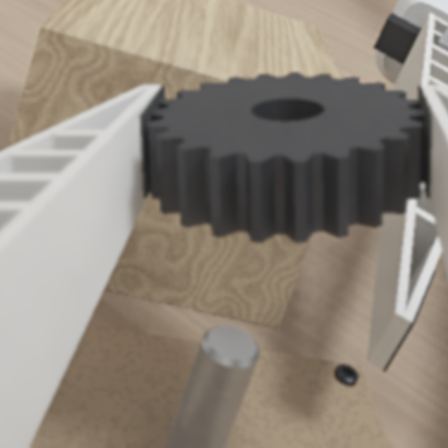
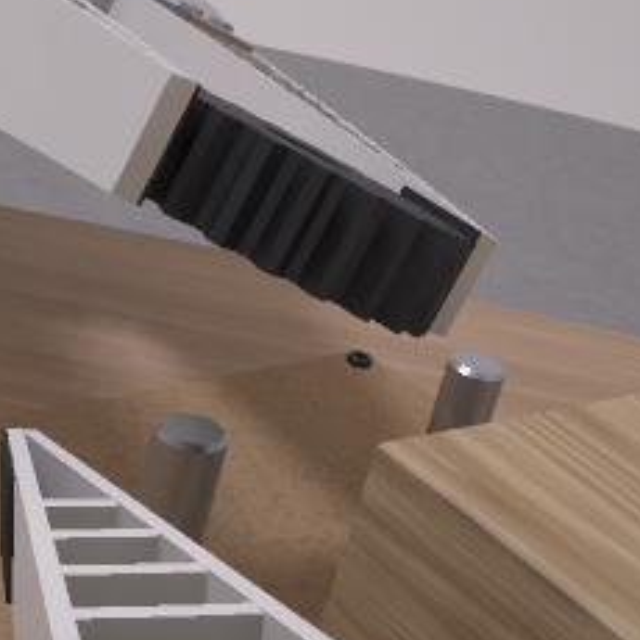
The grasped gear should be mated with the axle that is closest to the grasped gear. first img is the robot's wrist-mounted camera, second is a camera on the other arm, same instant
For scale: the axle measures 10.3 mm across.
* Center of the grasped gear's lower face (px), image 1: (288, 177)
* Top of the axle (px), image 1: (232, 342)
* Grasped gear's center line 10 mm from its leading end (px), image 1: (288, 121)
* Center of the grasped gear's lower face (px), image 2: (259, 239)
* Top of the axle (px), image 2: (192, 428)
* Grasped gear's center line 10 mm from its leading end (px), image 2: (298, 165)
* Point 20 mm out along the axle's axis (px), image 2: (223, 288)
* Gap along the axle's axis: 2.89 cm
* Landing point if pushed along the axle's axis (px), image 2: (211, 449)
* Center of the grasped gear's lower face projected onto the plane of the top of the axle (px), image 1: (236, 322)
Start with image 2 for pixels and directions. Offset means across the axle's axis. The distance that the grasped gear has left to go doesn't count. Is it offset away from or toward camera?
Toward
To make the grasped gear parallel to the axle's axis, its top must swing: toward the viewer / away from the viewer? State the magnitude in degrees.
Toward, 10.6 degrees
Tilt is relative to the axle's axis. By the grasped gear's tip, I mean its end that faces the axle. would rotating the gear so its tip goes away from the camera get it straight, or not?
yes
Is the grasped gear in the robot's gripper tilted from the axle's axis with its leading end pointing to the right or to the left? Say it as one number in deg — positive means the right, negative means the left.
-16.0
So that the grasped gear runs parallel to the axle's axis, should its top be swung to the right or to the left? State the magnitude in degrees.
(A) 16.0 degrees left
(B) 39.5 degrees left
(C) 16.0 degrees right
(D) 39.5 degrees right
A
